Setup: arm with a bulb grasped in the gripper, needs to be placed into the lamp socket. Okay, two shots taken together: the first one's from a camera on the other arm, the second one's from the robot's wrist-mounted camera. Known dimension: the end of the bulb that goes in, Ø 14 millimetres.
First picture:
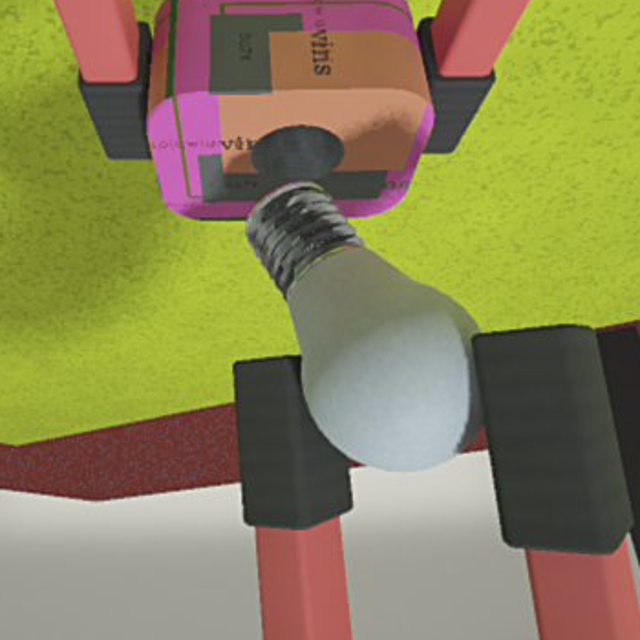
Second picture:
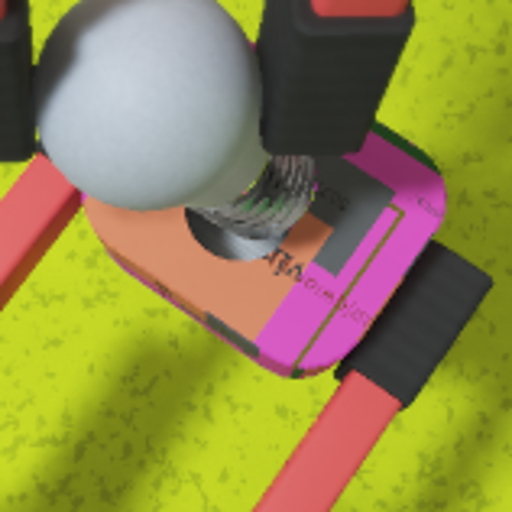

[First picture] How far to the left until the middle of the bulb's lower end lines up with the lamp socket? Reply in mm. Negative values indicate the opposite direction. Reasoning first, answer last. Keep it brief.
Leading end at [284, 214], lamp socket at [297, 155]
Gap along the axis ≈ 9.4 mm
Pushed straight in, it lands at [281, 163]
Its miss has a component of 16.1 px to the left
Scale that way ≈ 6.48 px/mm
Offset = 16.1 / 6.48 = 2.5 mm
Final answer: -2.5

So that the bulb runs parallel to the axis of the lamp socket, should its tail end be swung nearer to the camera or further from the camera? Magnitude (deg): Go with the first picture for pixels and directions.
7° further

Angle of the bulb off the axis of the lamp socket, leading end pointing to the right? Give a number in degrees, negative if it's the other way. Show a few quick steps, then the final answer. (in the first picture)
Leading end at [284, 214]
30 mm back along its center line: [400, 380]
If it were straight, that would be at [297, 418]
The difference has a component of 105.4 px to the right
At about 8.18 px/mm, that's 105.4 / 8.18 = 12.9 mm
Its tail end leans asin(12.9 / 30) = 25° that way, so its leading end points to the left
Final answer: -25

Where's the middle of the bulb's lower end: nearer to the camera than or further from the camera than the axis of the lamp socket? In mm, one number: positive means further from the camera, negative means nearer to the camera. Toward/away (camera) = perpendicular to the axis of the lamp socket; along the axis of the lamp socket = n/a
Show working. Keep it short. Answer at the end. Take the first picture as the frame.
The first picture: leading end at [284, 214], lamp socket at [297, 155]
The second picture: leading end at [265, 187], lamp socket at [240, 206]
Let g be the gap along the axis, d the offset away from the first picture's camera, and s the offset to the right in the first picture
s ≈ -2.5 mm
In the first picture it looks 8.5 mm out along the axis: 0.8 g + 0.6 d + 0.01 s = 8.5
In the second picture it looks 2.2 mm out along the axis: 0.22 g + 0.85 d + 0.47 s = 2.2
Solving: g = 9.5 mm, d = 1.5 mm
Final answer: 1.5

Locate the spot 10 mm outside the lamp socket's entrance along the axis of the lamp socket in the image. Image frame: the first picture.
[301, 210]

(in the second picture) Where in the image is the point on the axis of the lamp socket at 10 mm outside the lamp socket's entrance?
[240, 188]

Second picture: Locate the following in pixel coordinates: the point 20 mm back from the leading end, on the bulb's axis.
[187, 128]

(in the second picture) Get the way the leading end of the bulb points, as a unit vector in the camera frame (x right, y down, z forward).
[0.53, 0.24, 0.81]

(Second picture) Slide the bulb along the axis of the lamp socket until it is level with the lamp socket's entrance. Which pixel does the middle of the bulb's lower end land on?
[263, 204]

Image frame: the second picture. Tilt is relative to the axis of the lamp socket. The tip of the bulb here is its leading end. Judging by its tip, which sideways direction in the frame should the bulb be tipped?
Left

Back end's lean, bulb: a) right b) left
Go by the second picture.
b
